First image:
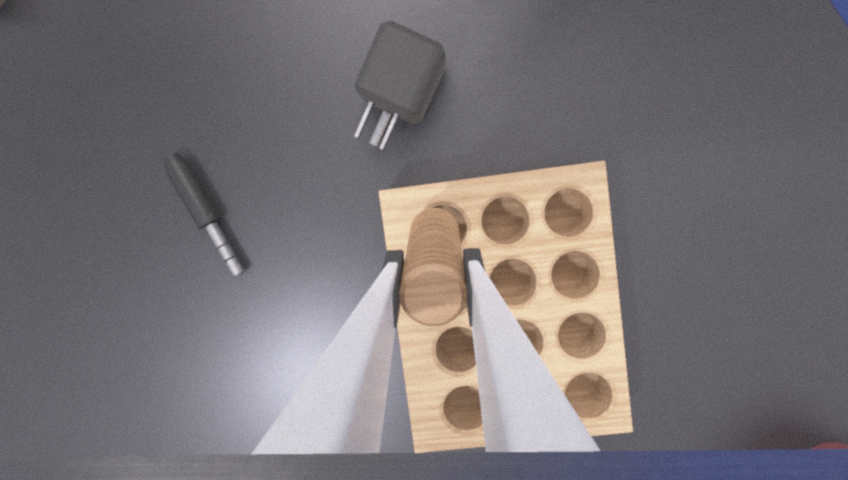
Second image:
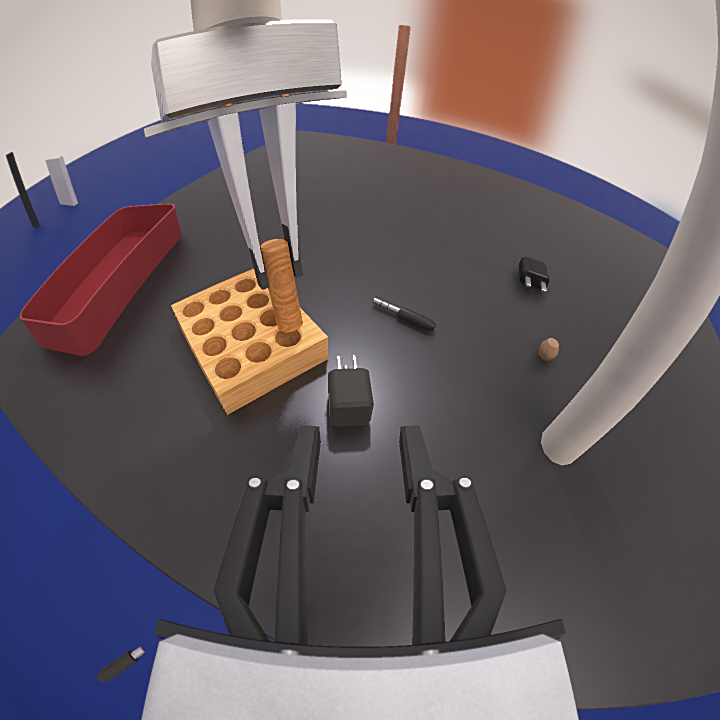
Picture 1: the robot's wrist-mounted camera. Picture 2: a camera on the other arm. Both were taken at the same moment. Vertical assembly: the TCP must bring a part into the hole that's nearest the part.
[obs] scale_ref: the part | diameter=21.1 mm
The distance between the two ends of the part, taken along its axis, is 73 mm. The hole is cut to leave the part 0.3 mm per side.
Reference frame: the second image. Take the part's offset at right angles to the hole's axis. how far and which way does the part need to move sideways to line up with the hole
3.4 mm left

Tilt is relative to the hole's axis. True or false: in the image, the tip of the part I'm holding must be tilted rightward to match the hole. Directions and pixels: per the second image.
False

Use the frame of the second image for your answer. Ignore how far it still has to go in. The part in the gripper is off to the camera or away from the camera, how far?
Away from the camera, 1.0 mm.

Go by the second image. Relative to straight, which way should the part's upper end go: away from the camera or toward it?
Its upper end should go toward the camera.
